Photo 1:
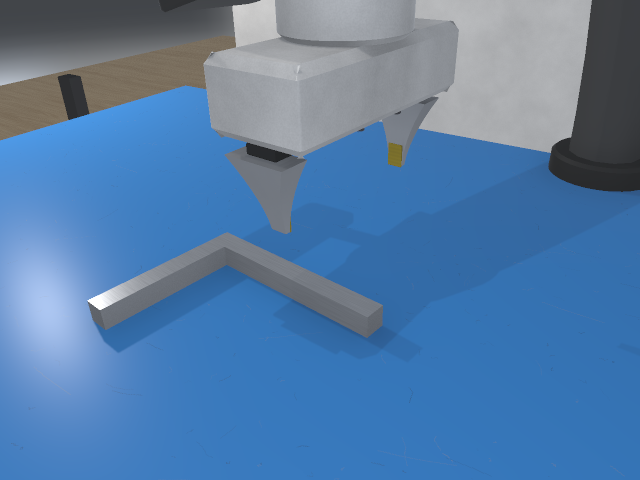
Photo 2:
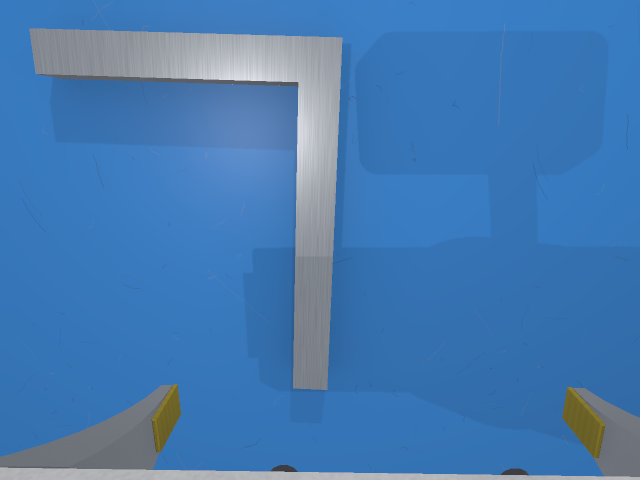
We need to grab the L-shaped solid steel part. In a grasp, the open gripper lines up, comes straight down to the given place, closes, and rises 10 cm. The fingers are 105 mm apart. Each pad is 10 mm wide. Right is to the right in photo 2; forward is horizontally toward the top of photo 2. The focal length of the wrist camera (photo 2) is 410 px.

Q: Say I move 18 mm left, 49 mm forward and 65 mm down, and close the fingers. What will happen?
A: It's held firmly, and lifts cleanly.

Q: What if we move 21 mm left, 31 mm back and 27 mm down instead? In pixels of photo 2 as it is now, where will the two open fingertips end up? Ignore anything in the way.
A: (156, 424) and (448, 427)

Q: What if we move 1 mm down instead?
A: (181, 396) and (561, 399)

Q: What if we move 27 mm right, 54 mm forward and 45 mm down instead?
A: (288, 184) and (596, 181)
